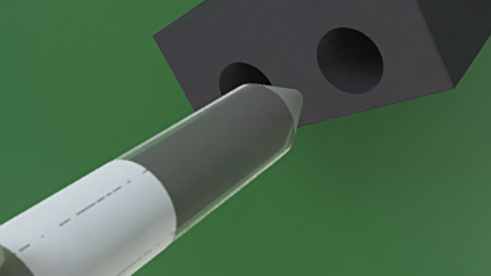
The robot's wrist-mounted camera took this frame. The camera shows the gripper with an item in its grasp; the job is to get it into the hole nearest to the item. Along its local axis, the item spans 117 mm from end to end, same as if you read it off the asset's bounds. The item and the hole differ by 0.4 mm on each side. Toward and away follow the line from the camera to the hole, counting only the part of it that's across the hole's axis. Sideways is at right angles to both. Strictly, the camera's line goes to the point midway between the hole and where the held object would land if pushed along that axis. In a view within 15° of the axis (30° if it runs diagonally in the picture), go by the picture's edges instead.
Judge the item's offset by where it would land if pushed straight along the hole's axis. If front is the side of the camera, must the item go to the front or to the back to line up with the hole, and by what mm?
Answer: To the front, 2.6 mm.
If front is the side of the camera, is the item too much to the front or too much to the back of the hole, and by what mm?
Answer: Too much to the back, 2.6 mm.
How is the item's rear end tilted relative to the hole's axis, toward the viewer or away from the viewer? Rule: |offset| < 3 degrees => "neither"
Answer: Toward
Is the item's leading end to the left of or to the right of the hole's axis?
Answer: Left
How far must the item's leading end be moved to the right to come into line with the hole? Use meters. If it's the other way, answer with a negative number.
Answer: 0.0033
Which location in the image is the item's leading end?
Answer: (294, 98)
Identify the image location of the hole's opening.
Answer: (349, 61)
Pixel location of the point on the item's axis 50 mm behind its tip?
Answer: (164, 187)
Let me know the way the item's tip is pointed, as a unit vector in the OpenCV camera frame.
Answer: [0.49, -0.38, 0.79]
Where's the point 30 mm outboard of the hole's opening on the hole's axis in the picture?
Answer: (296, 117)
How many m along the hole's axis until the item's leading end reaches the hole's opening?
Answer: 0.0224 m
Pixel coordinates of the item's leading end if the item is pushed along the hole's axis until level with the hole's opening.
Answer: (334, 58)
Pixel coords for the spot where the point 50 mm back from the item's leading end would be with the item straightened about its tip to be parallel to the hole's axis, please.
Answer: (174, 220)
